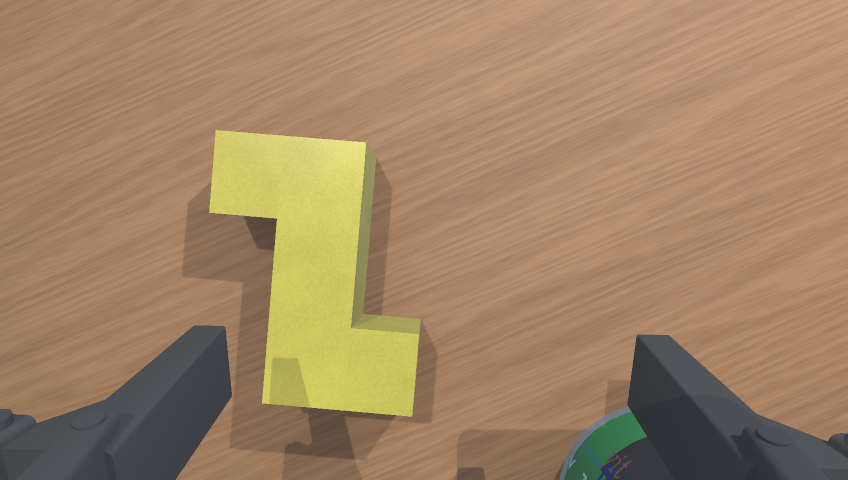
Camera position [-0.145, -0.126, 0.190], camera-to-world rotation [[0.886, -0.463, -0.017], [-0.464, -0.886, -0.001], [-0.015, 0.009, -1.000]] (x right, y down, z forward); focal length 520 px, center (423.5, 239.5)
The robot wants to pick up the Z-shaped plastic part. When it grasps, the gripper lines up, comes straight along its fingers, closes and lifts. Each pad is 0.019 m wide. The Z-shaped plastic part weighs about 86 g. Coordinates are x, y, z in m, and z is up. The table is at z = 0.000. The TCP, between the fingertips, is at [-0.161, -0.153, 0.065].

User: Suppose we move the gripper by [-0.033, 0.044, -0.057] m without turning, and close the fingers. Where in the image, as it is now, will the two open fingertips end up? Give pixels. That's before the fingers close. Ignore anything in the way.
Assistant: [152, 256] and [427, 261]

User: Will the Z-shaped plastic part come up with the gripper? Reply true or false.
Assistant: true

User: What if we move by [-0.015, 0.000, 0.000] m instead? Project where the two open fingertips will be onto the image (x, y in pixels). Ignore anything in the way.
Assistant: [175, 390] and [577, 399]

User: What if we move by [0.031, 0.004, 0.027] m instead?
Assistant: [308, 304] and [827, 314]
